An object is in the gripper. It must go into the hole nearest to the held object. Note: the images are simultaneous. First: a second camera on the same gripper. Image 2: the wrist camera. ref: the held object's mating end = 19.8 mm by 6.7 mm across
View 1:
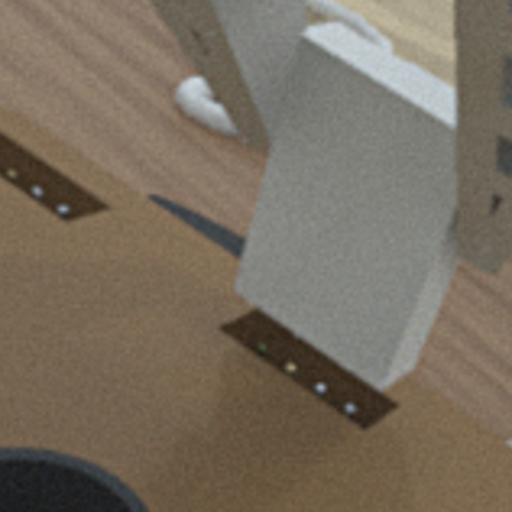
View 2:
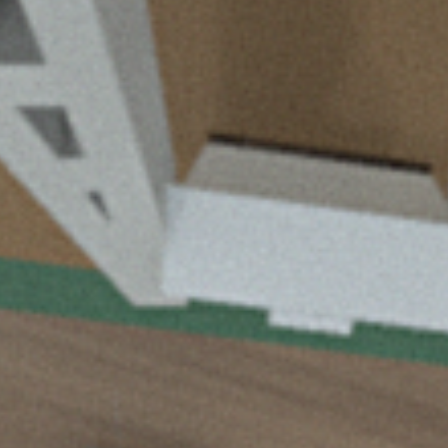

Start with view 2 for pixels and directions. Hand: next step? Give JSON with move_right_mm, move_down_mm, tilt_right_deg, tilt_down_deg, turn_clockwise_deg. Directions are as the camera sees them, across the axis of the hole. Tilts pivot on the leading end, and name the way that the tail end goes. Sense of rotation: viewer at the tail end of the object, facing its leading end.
{"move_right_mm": 0.1, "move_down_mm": 0.0, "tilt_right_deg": 0, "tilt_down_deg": 0, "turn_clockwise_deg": 0}

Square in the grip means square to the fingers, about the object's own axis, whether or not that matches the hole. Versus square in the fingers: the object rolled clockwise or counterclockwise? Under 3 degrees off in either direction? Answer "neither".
clockwise

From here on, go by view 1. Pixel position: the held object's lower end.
[322, 332]

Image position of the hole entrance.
[309, 366]

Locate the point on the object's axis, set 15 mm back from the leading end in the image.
[365, 208]

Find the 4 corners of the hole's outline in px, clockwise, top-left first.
[216, 327], [258, 307], [400, 405], [365, 431]

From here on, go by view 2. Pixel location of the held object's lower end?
[315, 199]

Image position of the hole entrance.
[317, 191]

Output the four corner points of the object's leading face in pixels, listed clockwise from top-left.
[207, 143], [430, 175], [419, 253], [201, 223]

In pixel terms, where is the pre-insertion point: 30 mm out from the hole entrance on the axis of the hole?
[319, 254]

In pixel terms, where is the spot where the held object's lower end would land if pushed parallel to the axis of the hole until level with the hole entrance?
[315, 191]

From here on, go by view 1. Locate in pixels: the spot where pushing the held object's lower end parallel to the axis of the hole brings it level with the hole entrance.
[310, 367]

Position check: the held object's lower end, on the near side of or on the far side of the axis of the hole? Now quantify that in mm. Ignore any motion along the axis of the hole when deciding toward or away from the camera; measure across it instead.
near side, 0.1 mm
